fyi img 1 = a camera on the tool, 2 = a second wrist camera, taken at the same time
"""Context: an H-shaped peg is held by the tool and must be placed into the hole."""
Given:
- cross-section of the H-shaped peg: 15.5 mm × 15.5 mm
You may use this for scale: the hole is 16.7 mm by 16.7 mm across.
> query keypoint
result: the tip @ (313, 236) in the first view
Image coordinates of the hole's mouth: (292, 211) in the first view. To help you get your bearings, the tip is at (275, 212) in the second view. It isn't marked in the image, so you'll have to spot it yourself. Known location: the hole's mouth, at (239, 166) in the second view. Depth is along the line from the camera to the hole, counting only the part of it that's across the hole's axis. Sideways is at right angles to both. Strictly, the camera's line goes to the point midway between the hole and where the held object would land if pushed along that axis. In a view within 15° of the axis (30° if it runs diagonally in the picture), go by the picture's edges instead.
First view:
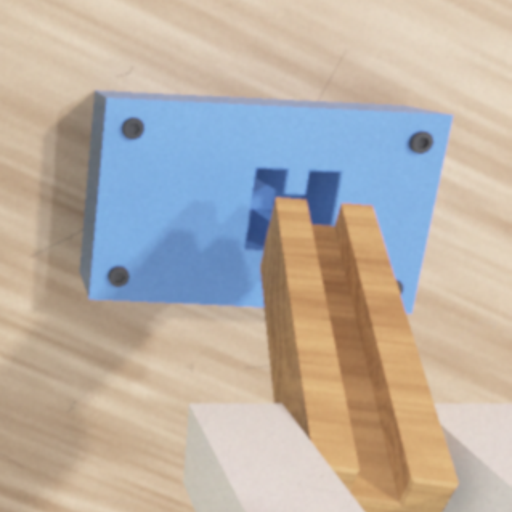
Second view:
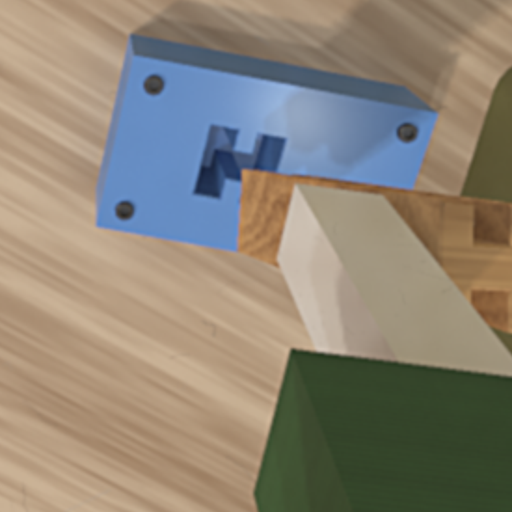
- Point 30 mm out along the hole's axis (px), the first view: (361, 255)
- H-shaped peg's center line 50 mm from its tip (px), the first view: (360, 477)
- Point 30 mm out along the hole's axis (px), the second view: (270, 238)
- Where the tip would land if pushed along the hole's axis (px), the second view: (254, 170)
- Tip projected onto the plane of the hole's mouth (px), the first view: (274, 210)
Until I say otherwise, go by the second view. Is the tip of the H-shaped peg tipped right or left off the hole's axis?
Left
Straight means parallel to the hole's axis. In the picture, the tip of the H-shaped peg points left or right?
left
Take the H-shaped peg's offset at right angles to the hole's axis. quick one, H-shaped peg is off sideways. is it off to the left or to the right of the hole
to the right
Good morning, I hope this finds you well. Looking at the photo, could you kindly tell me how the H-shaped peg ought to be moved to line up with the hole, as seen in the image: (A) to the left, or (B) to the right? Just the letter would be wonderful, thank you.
A
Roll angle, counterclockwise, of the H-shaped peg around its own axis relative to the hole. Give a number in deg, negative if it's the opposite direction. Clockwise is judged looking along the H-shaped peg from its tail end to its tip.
3
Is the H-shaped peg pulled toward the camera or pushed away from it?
pushed
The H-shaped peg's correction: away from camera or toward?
Toward the camera.
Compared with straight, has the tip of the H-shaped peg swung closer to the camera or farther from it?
farther
